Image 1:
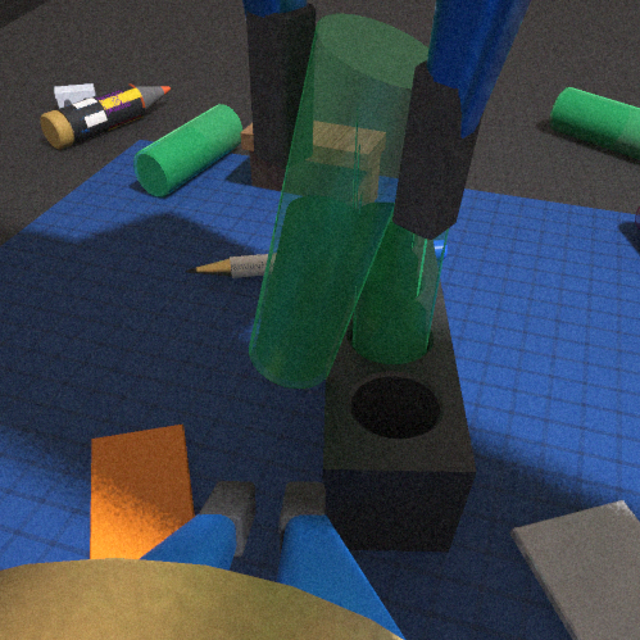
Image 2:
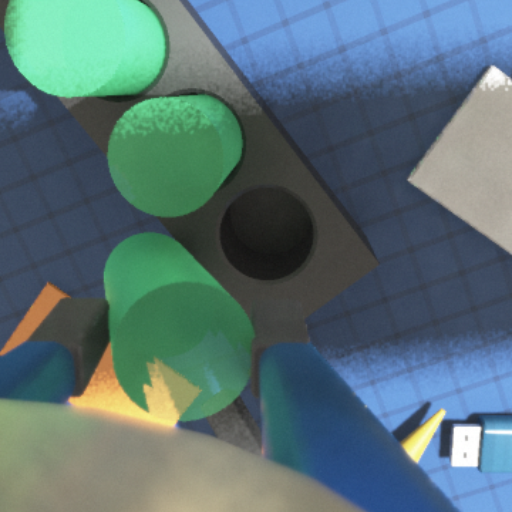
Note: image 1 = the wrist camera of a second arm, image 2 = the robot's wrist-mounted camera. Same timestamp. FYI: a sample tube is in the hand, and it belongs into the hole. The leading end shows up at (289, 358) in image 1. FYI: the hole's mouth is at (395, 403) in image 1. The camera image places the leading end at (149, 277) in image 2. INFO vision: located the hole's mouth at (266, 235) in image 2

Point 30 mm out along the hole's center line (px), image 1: (409, 309)
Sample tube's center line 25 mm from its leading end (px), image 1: (311, 286)
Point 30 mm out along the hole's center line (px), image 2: (261, 261)
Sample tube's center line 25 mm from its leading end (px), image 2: (158, 295)
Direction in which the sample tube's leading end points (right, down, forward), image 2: [-0.22, -0.21, 0.95]
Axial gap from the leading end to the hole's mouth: 6 mm
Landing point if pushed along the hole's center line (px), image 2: (154, 271)
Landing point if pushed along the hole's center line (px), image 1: (290, 375)
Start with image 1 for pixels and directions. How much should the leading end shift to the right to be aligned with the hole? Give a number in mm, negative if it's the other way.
30
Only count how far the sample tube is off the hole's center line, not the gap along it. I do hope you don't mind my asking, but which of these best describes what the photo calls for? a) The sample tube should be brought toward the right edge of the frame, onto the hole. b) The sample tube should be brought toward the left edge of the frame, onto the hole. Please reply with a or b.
a
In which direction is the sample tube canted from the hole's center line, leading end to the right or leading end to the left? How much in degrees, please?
15° left
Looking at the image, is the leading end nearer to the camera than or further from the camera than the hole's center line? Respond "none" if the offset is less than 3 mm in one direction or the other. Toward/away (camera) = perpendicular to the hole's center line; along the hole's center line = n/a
Further
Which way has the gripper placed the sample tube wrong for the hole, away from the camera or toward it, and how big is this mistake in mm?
Away from the camera, 10 mm.
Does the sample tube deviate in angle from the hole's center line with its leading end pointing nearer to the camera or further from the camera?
Further
